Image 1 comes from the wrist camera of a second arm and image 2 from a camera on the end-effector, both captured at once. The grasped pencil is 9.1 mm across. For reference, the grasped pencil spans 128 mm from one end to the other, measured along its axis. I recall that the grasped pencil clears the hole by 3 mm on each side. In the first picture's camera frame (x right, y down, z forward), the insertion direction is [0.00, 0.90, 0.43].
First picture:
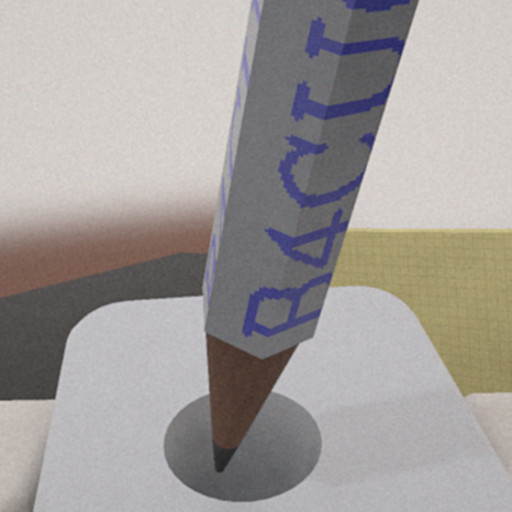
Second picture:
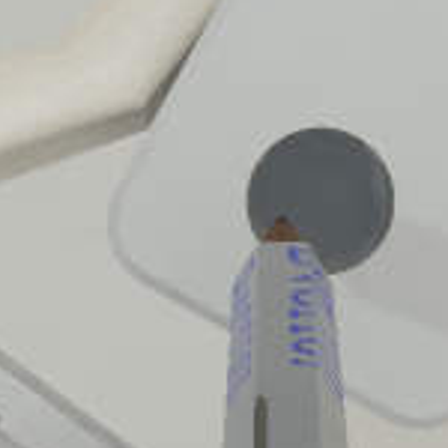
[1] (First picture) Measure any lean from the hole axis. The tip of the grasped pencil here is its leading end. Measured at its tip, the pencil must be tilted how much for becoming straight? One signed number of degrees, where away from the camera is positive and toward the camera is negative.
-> -12°

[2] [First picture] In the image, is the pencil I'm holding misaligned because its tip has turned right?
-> No

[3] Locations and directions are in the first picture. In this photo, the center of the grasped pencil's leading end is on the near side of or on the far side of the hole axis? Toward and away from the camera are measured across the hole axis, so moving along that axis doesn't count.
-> near side

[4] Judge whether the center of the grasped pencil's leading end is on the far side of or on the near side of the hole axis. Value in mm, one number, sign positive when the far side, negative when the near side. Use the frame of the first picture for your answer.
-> -3.8
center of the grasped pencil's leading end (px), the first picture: [219, 468]
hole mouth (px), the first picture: [242, 439]
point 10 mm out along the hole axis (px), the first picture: [241, 353]
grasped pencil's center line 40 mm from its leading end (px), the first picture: [317, 58]
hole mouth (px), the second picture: [320, 201]
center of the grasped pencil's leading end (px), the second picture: [281, 220]
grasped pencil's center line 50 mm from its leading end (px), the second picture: [285, 410]
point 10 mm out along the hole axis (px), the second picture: [320, 204]
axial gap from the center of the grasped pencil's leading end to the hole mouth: 0.2 mm
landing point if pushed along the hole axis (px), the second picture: [281, 220]
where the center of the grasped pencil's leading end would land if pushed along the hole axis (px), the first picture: [219, 470]

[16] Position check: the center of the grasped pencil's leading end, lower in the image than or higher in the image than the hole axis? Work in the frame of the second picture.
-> lower
